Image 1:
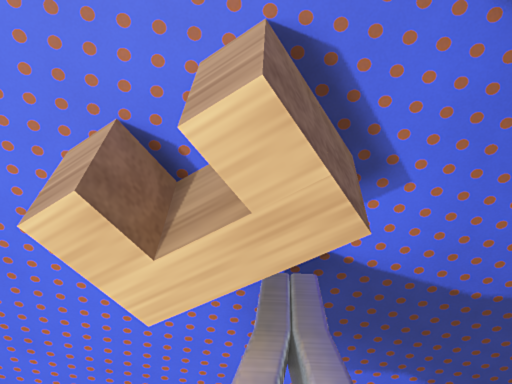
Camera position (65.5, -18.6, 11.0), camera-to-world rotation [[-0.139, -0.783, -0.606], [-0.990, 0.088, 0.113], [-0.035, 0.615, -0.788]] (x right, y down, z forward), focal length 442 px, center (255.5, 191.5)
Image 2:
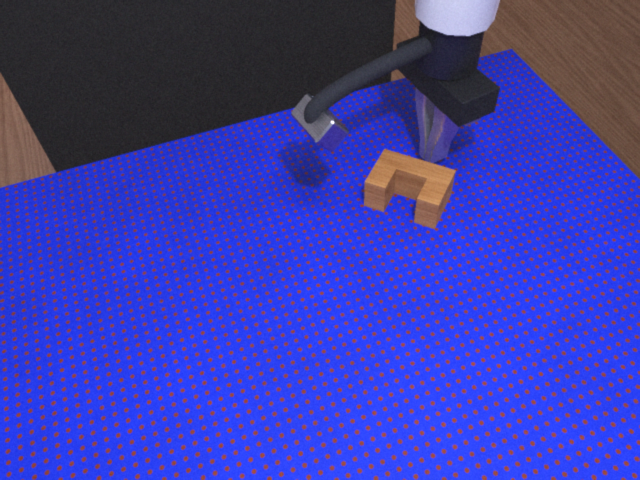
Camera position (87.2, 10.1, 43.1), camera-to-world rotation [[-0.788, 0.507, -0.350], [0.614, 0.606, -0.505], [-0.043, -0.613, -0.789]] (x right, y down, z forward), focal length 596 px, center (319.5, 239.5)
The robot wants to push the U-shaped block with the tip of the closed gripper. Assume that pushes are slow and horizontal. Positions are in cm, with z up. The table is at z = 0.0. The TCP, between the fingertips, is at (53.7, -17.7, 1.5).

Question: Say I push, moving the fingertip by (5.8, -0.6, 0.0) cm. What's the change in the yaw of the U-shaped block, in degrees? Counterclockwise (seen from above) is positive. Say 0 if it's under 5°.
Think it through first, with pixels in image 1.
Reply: The push goes from (287, 295) to (290, 148).
In image 1, it goes mostly up.
The center of mass is at (208, 195). Projected to the push's height, it's at (209, 190).
The push's line passes right of the center of mass.
Pushing up, right of the center of mass, turns it counterclockwise.
Answer: 36
